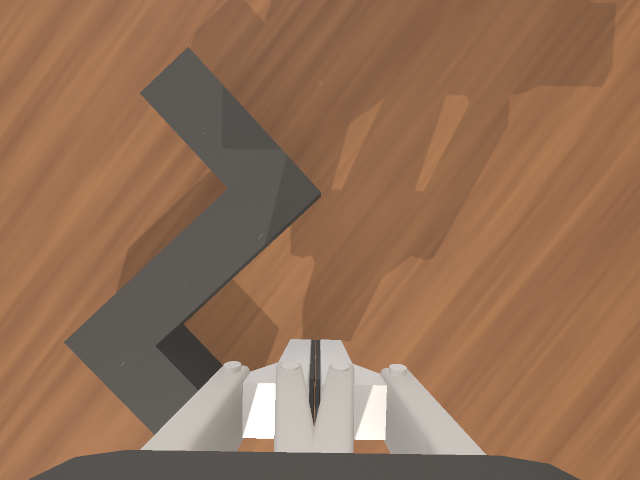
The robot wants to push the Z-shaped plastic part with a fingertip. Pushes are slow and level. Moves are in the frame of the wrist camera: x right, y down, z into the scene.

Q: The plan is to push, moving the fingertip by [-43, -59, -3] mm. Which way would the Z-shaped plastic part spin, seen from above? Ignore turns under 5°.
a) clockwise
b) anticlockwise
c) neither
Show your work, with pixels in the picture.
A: The push goes from [315, 359] to [188, 188].
In the picture, it goes mostly up.
The center of mass is at [203, 263].
The push's line passes right of the center of mass.
Pushing up, right of the center of mass, turns it counterclockwise.
Answer: b
